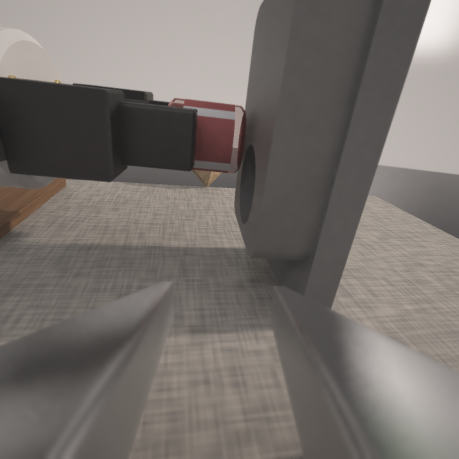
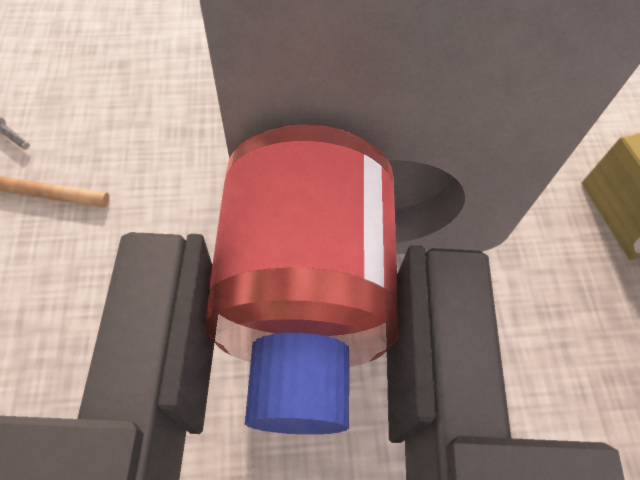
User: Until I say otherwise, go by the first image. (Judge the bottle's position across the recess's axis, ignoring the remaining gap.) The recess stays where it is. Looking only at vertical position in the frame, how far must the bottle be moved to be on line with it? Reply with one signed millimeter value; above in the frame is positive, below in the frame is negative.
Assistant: -19.6 mm
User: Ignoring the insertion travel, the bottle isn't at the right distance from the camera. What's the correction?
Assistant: Bring it closer to the camera.
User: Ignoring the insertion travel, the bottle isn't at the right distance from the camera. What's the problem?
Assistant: It's too far from the camera.
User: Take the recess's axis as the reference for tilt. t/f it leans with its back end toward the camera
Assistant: false
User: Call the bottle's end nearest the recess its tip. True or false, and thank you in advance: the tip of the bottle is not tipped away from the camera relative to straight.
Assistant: True
